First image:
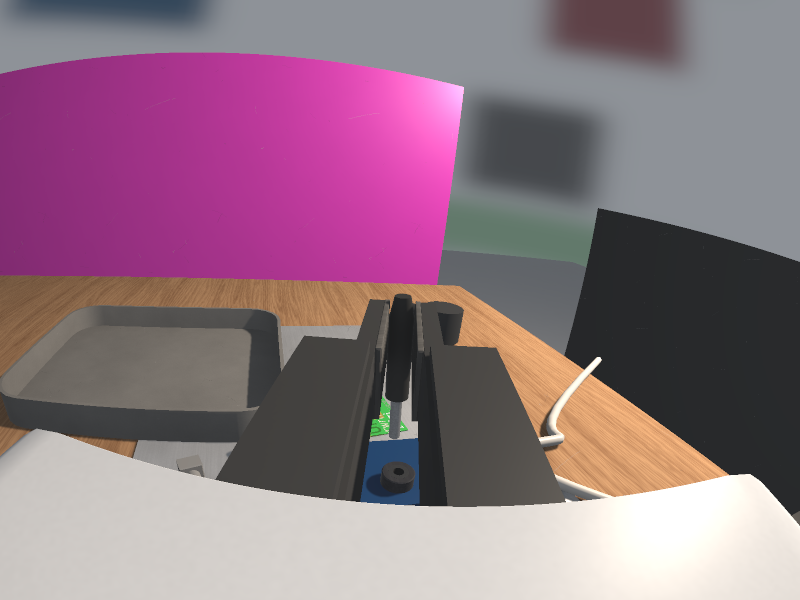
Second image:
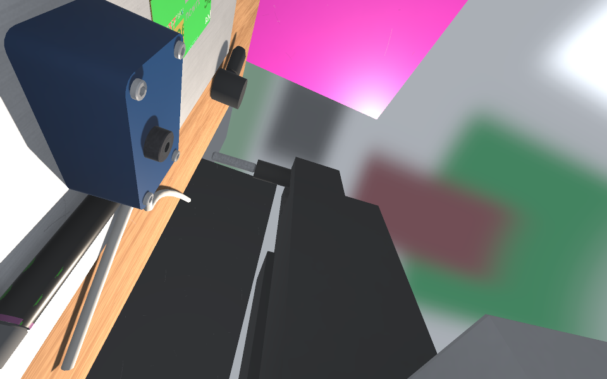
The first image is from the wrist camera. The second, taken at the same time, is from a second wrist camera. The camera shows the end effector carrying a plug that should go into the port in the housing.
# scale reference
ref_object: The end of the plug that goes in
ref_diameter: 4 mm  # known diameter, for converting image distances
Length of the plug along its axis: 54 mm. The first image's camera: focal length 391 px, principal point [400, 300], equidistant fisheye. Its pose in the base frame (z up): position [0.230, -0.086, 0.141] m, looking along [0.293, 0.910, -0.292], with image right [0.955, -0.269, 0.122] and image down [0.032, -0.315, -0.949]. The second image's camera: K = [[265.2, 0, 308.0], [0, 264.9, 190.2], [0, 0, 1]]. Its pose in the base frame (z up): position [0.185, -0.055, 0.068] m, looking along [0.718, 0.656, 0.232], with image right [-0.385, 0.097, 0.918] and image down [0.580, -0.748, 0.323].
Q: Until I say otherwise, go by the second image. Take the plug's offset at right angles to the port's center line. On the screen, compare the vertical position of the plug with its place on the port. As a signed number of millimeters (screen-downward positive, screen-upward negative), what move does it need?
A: +3 mm

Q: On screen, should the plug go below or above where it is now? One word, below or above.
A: below

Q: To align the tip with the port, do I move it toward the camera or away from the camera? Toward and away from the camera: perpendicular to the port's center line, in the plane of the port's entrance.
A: away
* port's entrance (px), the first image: [398, 471]
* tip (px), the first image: [394, 437]
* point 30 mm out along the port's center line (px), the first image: [408, 409]
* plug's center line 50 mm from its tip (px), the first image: [402, 308]
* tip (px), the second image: [212, 155]
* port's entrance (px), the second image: [167, 147]
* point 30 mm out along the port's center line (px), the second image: [239, 172]
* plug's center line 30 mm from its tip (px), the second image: [282, 176]
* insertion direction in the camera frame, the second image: [-0.92, -0.32, -0.23]
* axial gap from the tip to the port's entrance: 18 mm
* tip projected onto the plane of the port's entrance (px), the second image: [167, 139]
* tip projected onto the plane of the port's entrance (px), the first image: [389, 471]

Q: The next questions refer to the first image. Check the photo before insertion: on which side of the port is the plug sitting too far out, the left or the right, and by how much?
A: The left, 4 mm

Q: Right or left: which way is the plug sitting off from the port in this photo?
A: left
